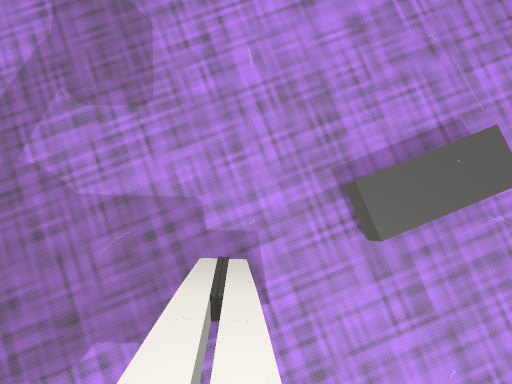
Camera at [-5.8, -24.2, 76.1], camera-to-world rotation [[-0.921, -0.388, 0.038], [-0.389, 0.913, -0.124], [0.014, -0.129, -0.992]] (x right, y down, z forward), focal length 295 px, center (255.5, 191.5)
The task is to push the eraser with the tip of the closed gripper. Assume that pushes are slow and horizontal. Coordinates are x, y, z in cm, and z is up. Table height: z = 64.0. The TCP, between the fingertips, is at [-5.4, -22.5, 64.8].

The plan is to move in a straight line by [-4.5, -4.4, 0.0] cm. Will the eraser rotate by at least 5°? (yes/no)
no

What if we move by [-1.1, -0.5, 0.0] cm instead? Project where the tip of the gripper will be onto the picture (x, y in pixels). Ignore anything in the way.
[256, 266]

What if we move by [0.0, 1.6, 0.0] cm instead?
[205, 310]
